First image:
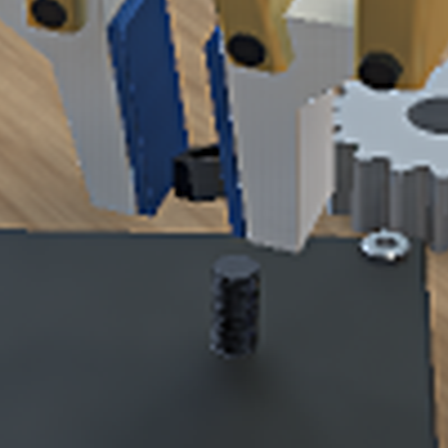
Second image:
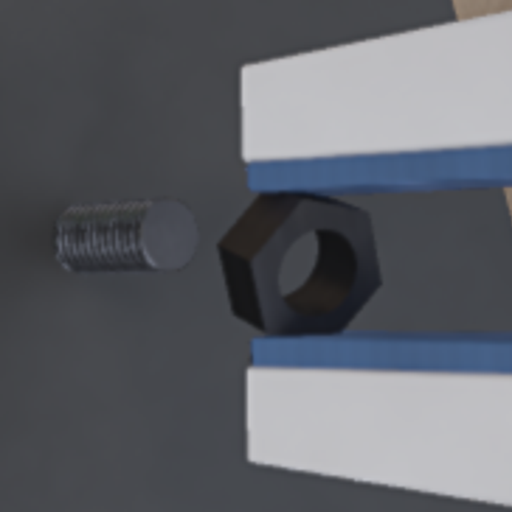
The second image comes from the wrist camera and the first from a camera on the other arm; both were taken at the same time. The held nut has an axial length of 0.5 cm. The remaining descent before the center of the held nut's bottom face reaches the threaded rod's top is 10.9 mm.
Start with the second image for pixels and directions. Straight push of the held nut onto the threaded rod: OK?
No. Swing the held nut's back end 15 degrees up in the image and 12 degrees away from the camera, pivoting on its leading end. Move the held nut 2 mm up in the image and 1 mm toward the camera. Then guide it straight on.
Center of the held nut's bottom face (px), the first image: [220, 191]
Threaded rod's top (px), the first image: [235, 266]
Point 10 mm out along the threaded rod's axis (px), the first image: [236, 196]
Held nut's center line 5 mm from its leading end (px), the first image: [213, 152]
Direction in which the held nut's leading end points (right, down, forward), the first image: [0.19, 0.96, 0.22]
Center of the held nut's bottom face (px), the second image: [280, 254]
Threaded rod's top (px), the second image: [170, 234]
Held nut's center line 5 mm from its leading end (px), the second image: [317, 272]
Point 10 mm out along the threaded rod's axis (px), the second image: [259, 231]
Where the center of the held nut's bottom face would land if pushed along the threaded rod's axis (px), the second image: [182, 257]
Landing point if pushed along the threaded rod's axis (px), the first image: [219, 267]
